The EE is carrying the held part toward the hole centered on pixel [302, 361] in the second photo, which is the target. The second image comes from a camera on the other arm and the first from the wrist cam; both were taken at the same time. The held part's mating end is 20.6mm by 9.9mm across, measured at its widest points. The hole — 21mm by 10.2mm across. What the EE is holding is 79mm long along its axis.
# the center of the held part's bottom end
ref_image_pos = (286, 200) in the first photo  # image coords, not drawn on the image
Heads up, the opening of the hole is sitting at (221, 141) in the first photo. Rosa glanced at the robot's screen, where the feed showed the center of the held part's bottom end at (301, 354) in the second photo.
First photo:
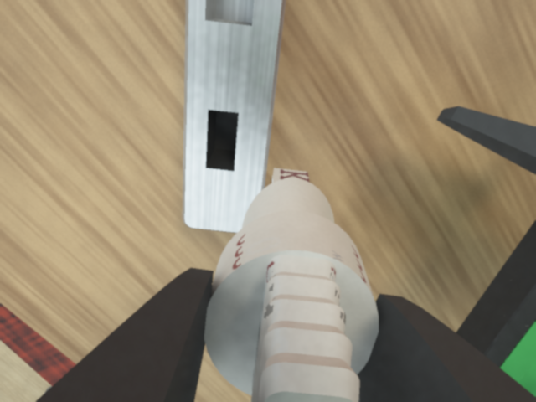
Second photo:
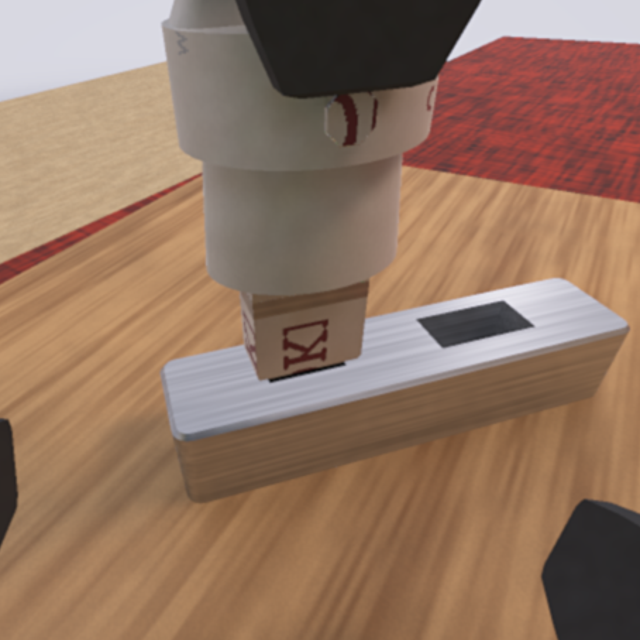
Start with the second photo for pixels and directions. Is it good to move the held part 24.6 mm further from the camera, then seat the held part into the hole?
Yes. It's already straight, so go ahead.
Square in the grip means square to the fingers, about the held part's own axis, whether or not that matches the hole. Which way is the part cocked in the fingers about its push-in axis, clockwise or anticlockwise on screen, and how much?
anticlockwise, 2.2°
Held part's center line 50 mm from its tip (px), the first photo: (289, 315)
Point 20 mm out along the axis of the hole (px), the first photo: (212, 161)
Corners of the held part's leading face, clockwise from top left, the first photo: (274, 168), (306, 171), (297, 229), (267, 226)
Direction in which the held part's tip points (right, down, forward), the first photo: [0.03, -0.44, 0.90]
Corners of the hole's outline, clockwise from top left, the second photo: (258, 358), (331, 342), (346, 365), (269, 383)
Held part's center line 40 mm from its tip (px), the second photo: (303, 140)
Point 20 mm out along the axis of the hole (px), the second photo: (302, 298)
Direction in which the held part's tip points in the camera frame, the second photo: [0.04, 0.76, 0.65]
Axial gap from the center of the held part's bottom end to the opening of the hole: 23.2 mm
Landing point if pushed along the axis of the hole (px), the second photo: (300, 433)
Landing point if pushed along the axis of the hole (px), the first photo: (285, 171)
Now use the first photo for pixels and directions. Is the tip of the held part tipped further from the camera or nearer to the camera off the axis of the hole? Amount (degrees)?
0.0°
